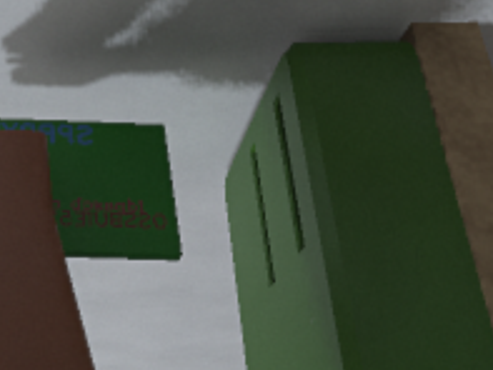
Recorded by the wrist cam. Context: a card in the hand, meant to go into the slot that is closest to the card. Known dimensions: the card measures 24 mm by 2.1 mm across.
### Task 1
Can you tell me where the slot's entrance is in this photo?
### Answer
(288, 170)
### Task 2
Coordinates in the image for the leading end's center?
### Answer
(172, 189)
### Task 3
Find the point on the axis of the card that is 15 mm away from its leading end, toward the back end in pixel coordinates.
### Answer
(81, 185)
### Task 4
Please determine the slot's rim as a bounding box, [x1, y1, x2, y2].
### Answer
[274, 96, 303, 250]
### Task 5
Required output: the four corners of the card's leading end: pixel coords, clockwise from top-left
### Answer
(164, 124), (182, 255), (180, 261), (162, 130)
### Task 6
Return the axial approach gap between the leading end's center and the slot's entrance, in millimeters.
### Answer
19.6
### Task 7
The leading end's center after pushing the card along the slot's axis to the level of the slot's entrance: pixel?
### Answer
(292, 189)
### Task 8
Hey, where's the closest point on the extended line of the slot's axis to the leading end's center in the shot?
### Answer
(169, 170)
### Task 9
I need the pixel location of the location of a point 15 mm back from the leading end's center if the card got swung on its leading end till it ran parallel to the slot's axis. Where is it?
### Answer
(80, 189)
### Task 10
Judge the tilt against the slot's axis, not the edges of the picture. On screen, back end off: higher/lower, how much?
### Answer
Higher, 2.0°
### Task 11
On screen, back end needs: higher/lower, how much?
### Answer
Lower, 2.0°
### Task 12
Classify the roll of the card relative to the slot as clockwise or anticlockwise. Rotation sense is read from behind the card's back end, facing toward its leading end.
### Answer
anticlockwise
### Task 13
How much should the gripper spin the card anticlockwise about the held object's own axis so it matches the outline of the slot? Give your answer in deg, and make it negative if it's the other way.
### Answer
-10.1
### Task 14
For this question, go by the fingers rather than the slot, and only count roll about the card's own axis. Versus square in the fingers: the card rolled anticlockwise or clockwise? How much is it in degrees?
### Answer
16.9° clockwise
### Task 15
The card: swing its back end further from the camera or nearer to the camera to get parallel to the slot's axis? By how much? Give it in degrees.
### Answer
5.7° further
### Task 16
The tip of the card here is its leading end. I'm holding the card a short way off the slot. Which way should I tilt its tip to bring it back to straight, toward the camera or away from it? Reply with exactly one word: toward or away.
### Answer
toward
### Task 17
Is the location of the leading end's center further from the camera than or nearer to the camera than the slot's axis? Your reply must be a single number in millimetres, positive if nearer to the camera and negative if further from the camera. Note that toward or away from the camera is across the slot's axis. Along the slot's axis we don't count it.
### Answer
+2.0
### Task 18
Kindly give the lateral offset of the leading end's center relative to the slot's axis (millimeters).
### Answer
3.6
